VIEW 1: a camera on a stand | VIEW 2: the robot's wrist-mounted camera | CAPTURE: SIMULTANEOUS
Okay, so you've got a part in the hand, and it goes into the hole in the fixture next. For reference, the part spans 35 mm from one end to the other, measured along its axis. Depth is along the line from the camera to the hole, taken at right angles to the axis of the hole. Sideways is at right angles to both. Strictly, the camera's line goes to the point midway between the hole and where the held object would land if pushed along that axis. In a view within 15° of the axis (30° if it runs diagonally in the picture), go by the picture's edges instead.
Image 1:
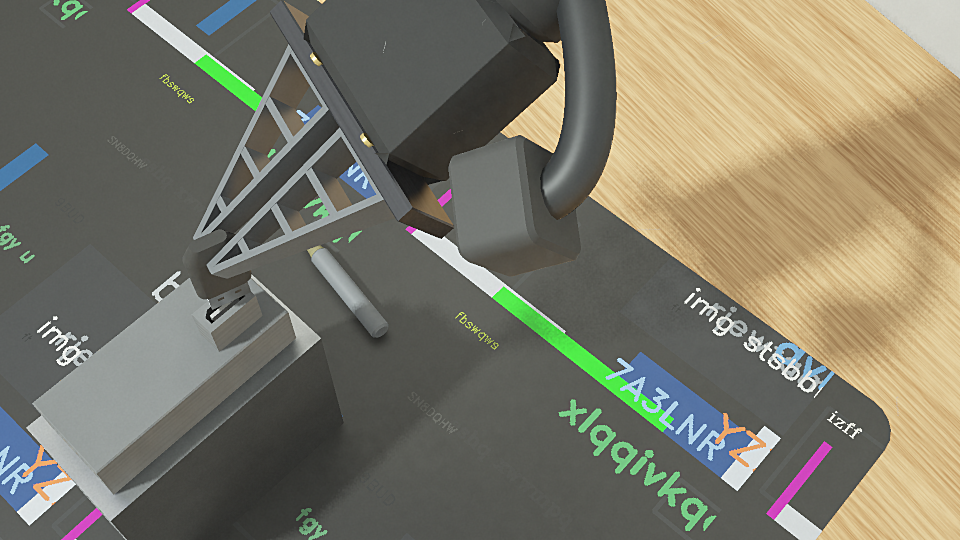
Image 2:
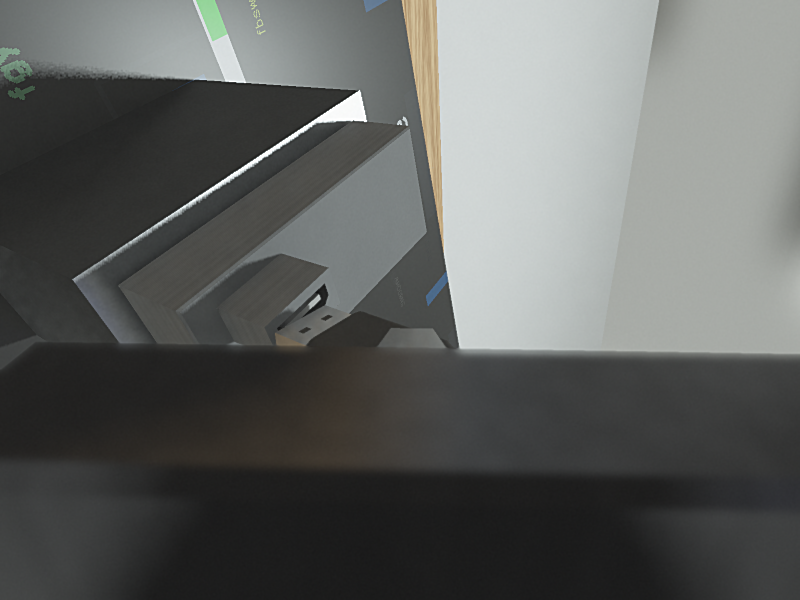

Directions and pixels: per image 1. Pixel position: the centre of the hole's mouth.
[223, 305]
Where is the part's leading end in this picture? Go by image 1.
[229, 296]
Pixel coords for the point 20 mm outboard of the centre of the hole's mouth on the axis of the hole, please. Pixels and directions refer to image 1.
[211, 275]
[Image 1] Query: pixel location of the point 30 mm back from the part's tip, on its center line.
[211, 249]
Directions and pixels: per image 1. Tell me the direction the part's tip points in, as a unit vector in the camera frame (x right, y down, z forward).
[0.00, 0.51, 0.86]
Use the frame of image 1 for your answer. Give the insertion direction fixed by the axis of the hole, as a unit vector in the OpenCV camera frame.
[0.00, 0.51, 0.86]
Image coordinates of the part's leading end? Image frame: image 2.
[301, 327]
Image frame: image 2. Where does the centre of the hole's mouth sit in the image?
[305, 314]
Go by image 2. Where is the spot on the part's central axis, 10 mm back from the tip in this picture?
[338, 342]
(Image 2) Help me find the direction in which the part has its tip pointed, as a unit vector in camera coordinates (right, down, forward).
[-0.82, -0.26, 0.51]
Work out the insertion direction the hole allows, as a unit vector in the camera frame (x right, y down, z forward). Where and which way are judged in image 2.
[-0.82, -0.26, 0.51]
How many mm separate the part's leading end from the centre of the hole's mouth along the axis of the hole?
1.5 mm
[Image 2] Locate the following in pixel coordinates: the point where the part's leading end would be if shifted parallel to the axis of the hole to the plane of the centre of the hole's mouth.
[295, 325]
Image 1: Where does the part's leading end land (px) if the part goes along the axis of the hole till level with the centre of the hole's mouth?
[230, 298]
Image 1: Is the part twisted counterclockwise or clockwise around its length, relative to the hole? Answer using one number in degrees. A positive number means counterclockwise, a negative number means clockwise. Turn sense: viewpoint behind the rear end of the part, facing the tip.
-17
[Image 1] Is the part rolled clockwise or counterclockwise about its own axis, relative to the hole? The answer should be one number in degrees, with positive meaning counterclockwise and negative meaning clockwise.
-17
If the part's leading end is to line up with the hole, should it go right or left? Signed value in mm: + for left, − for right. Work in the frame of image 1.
+2.8
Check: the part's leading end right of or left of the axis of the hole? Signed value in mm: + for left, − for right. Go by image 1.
-2.8
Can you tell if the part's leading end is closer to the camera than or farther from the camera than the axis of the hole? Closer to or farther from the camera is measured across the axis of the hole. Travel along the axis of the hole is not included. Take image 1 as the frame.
farther
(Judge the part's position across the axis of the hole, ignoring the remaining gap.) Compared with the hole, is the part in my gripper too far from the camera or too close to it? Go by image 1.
It's too far from the camera.
